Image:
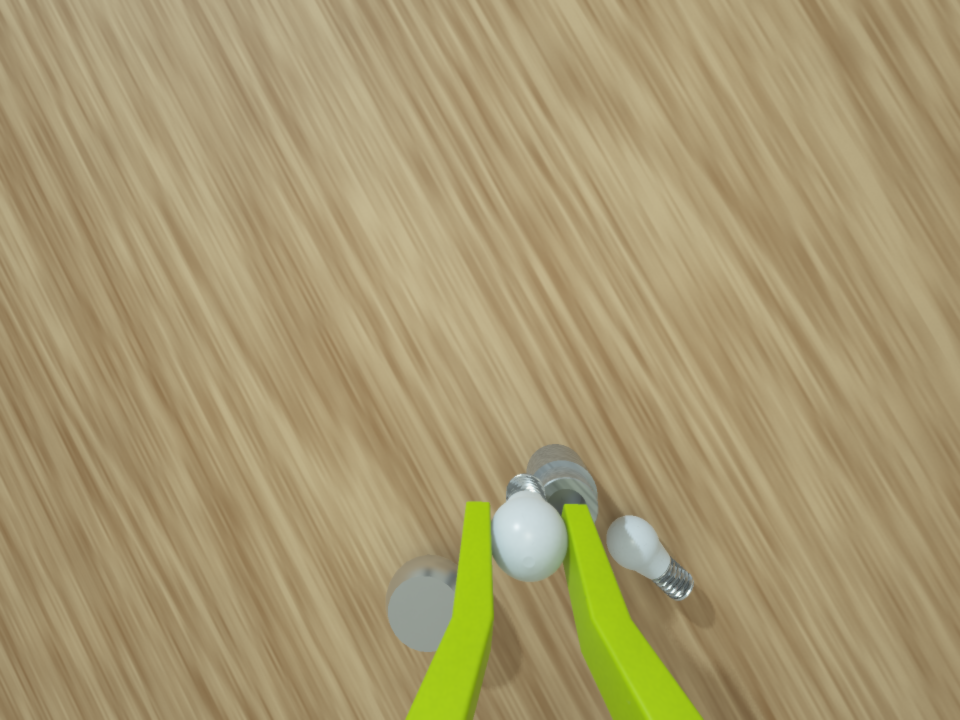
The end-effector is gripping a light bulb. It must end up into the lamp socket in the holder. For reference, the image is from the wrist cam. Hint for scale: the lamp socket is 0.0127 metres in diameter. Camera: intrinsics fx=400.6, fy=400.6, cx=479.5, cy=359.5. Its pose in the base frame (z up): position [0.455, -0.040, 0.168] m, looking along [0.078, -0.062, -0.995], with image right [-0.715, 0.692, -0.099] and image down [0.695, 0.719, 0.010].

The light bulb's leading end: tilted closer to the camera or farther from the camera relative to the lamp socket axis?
Closer

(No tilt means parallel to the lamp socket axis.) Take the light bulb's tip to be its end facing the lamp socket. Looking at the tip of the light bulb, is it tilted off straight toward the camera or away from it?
Toward

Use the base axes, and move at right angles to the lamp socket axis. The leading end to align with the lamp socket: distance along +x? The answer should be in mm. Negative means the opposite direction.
-4.4

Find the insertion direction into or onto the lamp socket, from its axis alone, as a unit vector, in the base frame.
[0.00, 0.00, -1.00]

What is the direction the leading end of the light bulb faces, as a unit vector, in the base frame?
[-0.09, -0.10, -0.99]

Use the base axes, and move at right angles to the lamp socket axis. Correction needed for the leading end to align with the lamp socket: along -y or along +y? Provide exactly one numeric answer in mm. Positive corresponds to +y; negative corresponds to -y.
14.1

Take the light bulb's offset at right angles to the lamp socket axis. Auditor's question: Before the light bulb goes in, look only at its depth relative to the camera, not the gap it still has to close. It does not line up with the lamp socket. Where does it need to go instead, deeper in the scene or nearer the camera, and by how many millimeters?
Deeper in the scene, 9.3 mm

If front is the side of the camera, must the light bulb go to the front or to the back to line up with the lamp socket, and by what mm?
To the back, 9.3 mm.
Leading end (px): (525, 491)
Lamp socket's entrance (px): (566, 508)
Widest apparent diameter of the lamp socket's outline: 41 px
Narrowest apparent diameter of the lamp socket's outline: 39 px
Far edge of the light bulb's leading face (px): (528, 508)
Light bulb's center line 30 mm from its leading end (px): (528, 550)
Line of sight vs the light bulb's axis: 26°
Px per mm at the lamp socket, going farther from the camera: 3.2
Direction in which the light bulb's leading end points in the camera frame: [0.09, -0.14, 0.99]
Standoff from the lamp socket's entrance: 5.5 mm
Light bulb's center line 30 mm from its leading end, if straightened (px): (527, 534)
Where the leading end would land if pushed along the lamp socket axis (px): (525, 485)
